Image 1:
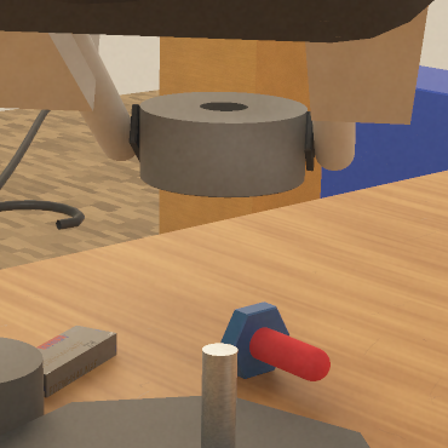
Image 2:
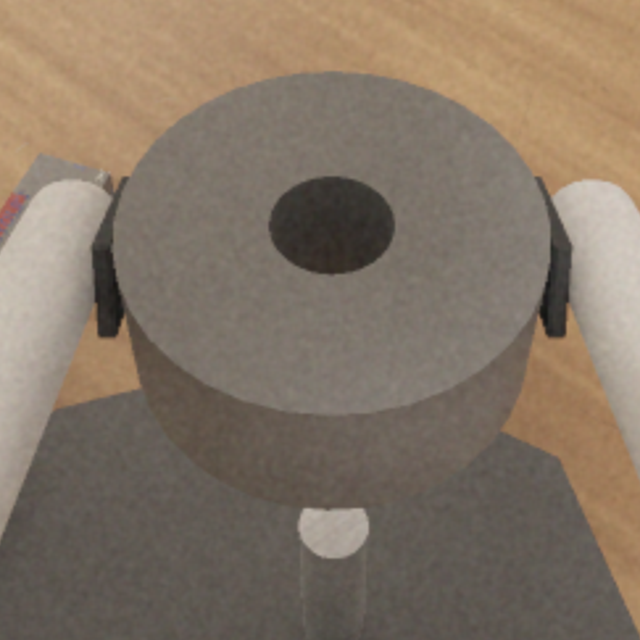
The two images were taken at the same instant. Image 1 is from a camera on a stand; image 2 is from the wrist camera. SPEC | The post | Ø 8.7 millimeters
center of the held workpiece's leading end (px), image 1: [222, 177]
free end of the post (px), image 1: [220, 349]
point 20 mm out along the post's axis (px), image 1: [221, 271]
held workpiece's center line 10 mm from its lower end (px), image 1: [223, 135]
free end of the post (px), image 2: [333, 525]
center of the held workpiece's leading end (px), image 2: [331, 330]
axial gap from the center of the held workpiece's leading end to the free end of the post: 43.0 mm
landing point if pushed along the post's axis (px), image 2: [331, 525]
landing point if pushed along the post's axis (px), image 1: [219, 349]
